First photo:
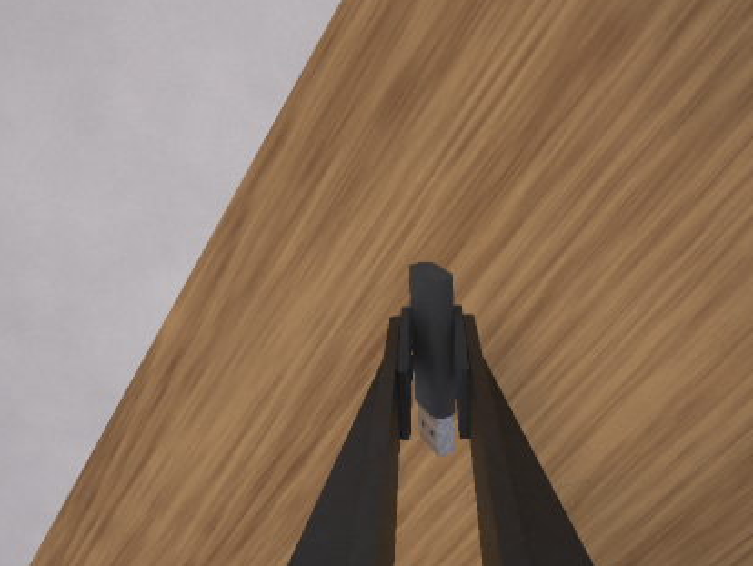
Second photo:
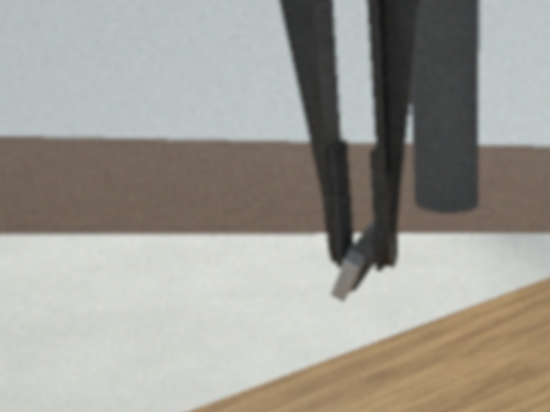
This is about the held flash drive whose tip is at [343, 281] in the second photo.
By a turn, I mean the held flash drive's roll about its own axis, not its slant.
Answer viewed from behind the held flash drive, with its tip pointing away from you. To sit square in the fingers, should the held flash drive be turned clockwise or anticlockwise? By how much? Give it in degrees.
clockwise, 26°

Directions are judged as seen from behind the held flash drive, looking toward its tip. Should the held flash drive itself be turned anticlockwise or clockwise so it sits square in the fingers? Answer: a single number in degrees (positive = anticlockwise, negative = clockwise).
-26

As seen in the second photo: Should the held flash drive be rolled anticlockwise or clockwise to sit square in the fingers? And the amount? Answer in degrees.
anticlockwise, 26°
